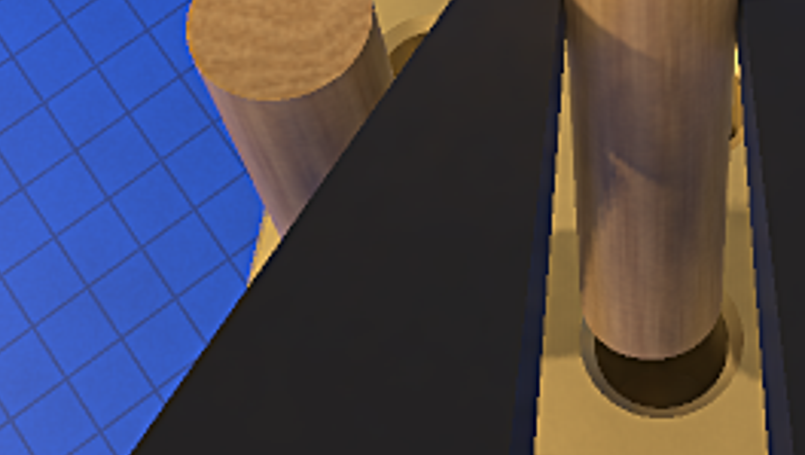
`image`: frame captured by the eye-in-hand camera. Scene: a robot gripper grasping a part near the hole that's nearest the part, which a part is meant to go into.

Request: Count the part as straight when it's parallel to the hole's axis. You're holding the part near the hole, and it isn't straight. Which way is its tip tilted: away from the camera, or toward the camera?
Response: toward
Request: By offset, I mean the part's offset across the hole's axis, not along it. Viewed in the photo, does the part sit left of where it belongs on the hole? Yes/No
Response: Yes
